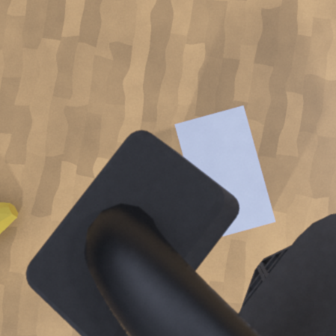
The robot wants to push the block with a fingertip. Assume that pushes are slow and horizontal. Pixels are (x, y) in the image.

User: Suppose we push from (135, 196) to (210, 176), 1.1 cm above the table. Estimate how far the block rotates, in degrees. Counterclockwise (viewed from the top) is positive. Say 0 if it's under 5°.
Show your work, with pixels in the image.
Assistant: In the image, it goes mostly right.
The center of mass is at (224, 173).
The push's line passes through the center of mass.
Pushing right, through the center of mass, slides it with almost no turn.
Answer: 0
